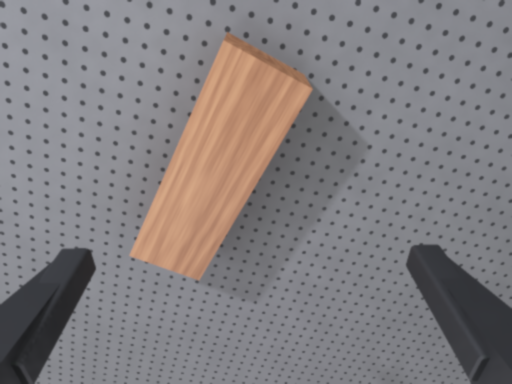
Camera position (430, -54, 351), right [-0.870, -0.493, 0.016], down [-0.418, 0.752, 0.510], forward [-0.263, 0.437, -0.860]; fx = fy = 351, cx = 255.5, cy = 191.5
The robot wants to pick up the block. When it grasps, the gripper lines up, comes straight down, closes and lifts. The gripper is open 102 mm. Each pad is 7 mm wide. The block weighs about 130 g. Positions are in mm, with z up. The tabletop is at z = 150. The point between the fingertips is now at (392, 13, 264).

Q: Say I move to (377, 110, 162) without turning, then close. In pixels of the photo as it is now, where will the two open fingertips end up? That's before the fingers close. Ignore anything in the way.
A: (131, 261) and (275, 259)

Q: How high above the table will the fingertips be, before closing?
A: 12 mm

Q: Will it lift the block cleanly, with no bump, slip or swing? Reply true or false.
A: false

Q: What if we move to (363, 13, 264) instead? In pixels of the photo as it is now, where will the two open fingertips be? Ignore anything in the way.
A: (176, 289) and (470, 286)

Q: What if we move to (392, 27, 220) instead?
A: (122, 214) and (348, 212)
